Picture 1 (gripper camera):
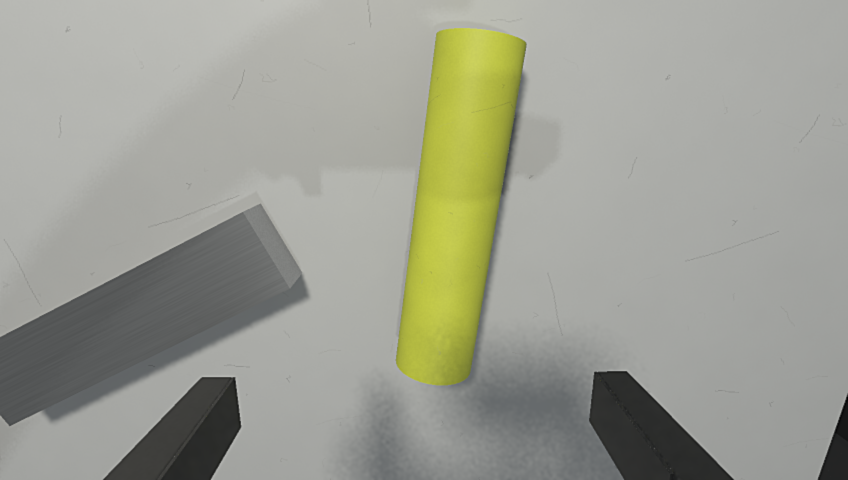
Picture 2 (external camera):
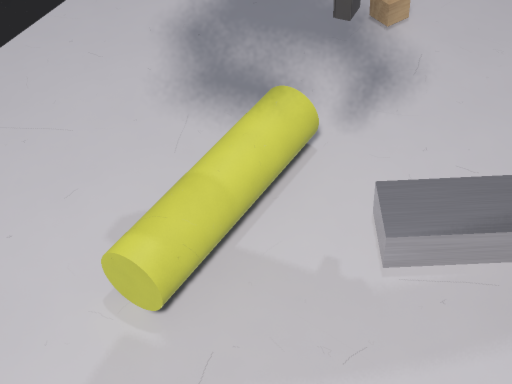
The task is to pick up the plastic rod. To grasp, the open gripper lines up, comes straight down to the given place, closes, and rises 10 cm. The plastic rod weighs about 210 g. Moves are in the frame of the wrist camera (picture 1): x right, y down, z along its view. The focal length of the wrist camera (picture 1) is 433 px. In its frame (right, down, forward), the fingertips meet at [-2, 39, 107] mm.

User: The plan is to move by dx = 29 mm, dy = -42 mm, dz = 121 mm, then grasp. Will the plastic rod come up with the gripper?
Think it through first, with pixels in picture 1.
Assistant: Open fingertips: [391, 235] and [556, 233]
Their height above the table: 16 mm
Way in: clear.
The fingers overlap it by 26 mm from their tips.
Width at the pads: 42 mm
Once gripped, the pads press on it about 5° from head-on.
Weight: about 210 g
Center of mass: [454, 216], 11 mm horizontally from the middle of where it's gripped
The pads can hold that.
Answer: Yes.
